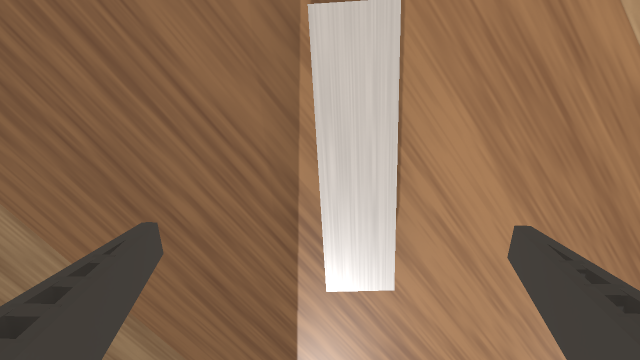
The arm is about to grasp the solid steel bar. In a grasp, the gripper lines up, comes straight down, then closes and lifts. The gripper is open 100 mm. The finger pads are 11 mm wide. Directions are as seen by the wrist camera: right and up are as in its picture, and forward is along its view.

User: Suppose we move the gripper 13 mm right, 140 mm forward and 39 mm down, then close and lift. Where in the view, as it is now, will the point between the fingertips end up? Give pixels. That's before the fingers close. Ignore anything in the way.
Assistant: (346, 267)

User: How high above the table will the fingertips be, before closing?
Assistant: 13 mm

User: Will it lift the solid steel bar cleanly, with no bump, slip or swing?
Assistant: No.
